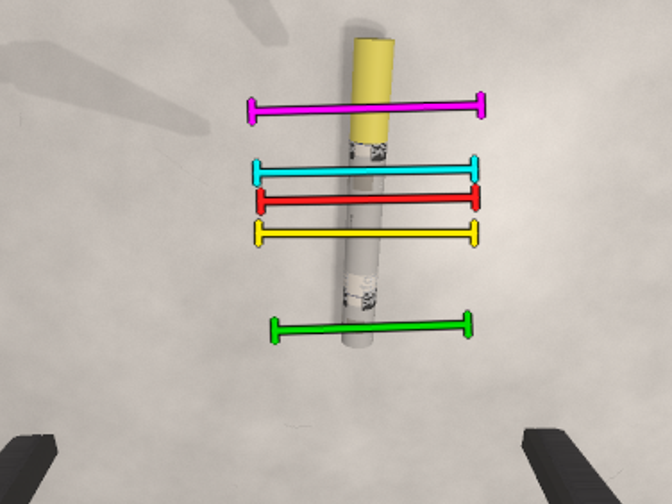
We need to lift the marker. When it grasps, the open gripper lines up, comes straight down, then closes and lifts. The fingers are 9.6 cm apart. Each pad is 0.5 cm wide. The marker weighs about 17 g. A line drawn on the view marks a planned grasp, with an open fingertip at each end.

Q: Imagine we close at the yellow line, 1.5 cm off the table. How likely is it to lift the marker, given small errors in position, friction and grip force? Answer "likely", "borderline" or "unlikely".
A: unlikely
